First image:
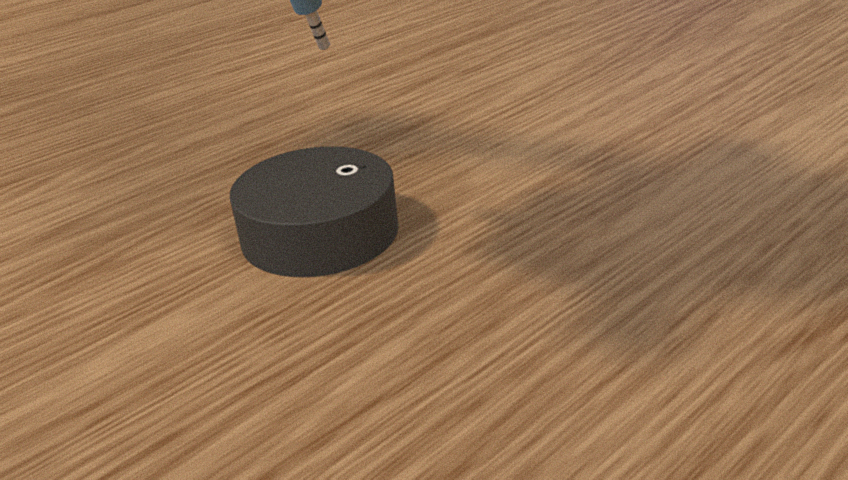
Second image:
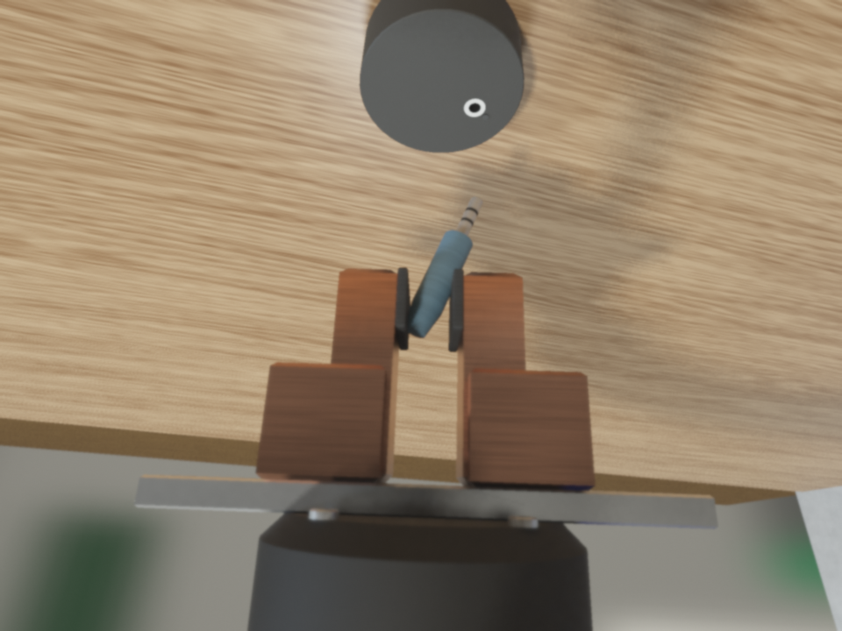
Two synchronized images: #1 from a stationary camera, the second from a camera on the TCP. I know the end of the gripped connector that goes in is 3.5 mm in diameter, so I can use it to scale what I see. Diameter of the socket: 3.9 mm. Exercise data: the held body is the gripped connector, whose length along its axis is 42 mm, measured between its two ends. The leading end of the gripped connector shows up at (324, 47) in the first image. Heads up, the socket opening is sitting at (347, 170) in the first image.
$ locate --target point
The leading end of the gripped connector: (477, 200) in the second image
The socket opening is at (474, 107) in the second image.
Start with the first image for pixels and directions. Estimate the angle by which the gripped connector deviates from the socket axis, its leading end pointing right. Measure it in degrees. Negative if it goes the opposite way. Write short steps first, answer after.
Leading end at (324, 47)
10 mm back along its center line: (313, 17)
If it were straight, that would be at (319, 11)
The difference has a component of 7.6 px left
At about 3.71 px/mm, that's 7.6 / 3.71 = 2.0 mm
Its rear end leans asin(2.0 / 10) = 12° that way, so its leading end points right
=> 12
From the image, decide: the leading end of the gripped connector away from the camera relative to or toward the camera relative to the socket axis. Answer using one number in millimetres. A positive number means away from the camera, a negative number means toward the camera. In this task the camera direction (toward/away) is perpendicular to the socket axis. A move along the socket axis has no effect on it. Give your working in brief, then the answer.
The first image: leading end at (324, 47), socket at (347, 170)
The second image: leading end at (477, 200), socket at (474, 107)
Let g be the gap along the axis, d the offset away from the first image's camera, and s the offset to the right in the first image
s ≈ -1.4 mm
In the first image it looks 34.6 mm out along the axis: 0.9 g + 0.45 d = 34.6
In the second image it looks 0.2 mm across the axis (right is positive): 0.83 d + 0.56 s = 0.2
Solving: g = 37.9 mm, d = 1.2 mm
=> 1.2
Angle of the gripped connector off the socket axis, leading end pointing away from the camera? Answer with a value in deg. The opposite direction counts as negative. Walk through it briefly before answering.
If it were straight, the gripped connector would be seen about 72° from end-on
It's seen about 55° from end-on
Its rear end leans 72 - 55 = 17° toward the camera, so its leading end points away from the camera
=> 17
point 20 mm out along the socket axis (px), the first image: (338, 108)
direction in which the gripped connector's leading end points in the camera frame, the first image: [0.23, 0.61, 0.76]
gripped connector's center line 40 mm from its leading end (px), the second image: (418, 325)
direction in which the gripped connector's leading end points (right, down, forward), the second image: [0.39, -0.83, 0.39]
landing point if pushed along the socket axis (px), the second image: (475, 102)
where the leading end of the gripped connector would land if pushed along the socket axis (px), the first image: (342, 168)
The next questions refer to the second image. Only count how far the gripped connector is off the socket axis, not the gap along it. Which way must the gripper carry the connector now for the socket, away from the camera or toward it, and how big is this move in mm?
Away from the camera, 1.9 mm.
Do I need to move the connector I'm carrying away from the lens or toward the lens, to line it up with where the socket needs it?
I need to move it away from the lens.
